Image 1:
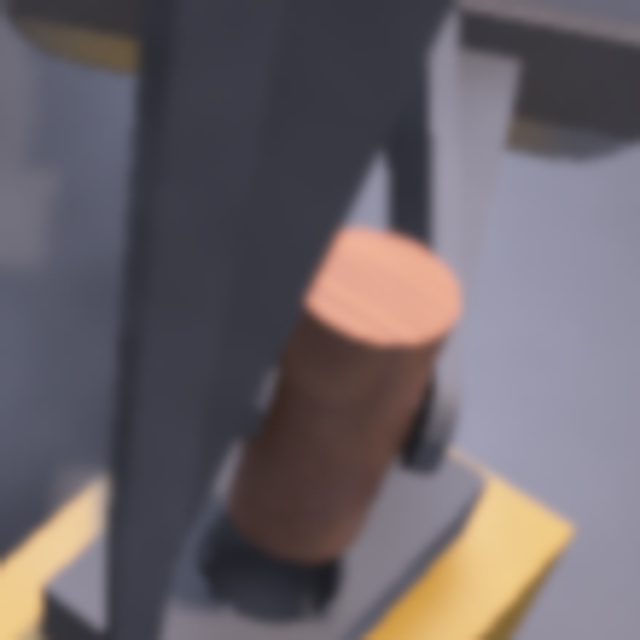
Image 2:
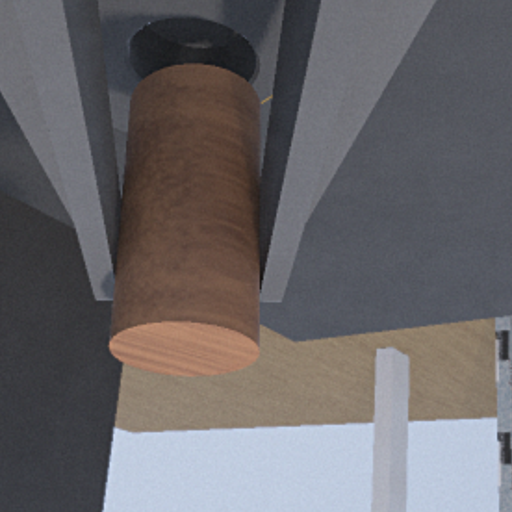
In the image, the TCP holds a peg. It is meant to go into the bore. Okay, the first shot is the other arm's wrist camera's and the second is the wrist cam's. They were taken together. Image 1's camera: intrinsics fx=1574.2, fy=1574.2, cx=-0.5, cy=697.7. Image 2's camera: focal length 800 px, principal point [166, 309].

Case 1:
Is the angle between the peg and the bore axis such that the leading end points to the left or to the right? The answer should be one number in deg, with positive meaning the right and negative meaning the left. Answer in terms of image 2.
-3

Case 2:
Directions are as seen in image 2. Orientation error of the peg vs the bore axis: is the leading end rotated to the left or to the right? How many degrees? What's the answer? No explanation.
3° left

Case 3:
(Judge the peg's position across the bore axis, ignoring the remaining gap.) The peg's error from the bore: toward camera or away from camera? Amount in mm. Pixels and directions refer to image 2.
Toward camera, 3.5 mm.

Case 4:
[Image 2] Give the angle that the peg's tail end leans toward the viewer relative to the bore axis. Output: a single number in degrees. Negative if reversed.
5
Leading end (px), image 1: [295, 505]
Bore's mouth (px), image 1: [271, 561]
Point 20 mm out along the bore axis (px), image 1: [291, 492]
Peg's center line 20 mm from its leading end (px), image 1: [326, 424]
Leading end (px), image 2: [194, 108]
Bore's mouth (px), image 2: [191, 63]
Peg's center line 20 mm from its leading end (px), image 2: [190, 199]
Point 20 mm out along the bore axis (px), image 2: [180, 152]
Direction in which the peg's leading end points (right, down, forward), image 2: [0.05, -0.91, 0.40]
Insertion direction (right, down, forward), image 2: [0.11, -0.94, 0.32]
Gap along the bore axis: 12.4 mm
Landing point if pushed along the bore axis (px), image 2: [201, 53]
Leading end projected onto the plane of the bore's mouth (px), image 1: [283, 547]

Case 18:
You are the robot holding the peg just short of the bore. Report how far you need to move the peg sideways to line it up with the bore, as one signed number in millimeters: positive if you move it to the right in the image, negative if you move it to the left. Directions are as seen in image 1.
-1.3 mm
